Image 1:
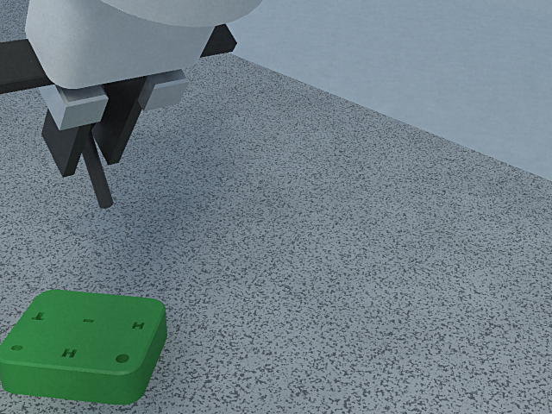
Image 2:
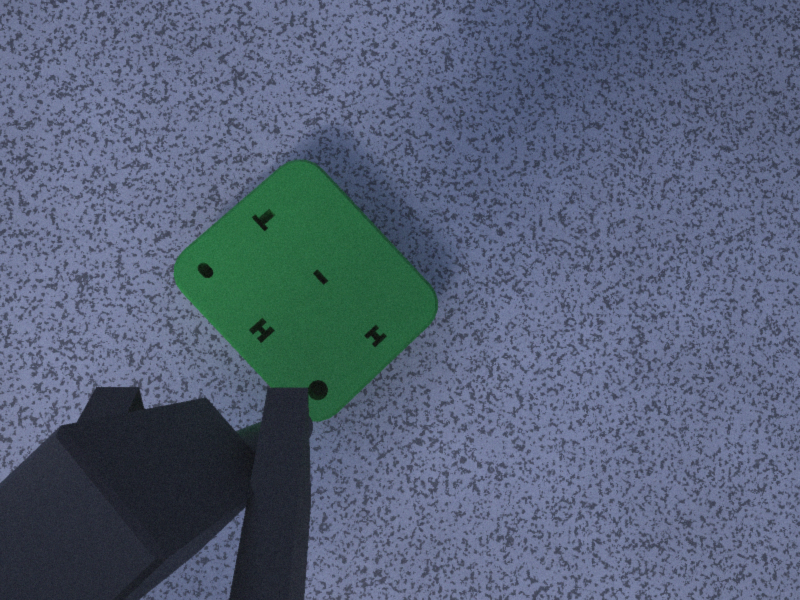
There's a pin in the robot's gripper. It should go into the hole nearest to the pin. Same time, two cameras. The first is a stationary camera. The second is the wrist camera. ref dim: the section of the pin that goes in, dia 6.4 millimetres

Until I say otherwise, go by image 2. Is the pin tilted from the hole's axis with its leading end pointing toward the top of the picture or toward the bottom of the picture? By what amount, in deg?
1° down

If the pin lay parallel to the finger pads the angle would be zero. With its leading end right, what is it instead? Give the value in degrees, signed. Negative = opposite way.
11

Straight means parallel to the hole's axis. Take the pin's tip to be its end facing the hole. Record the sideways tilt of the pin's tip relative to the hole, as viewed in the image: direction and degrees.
Right, 11°

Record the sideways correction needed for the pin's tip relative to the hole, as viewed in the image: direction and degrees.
Left, 11°

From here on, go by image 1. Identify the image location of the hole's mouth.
[122, 358]

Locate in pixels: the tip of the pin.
[106, 205]

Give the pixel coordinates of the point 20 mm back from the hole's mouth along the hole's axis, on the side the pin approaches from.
[119, 326]

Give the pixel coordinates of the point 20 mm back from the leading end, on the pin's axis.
[94, 166]

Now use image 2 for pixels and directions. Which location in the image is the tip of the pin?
[296, 426]

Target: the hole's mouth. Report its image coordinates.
[317, 390]

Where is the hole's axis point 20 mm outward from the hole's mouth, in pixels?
[314, 395]

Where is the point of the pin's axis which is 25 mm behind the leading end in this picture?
[247, 451]

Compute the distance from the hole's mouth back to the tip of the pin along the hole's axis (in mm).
86.8

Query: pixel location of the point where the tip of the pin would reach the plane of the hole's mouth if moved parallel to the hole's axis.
[317, 389]

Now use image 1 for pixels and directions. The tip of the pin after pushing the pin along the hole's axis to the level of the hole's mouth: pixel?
[122, 358]

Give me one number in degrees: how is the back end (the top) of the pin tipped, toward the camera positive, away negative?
+4°

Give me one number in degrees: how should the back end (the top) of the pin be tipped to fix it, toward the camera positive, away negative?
-4°
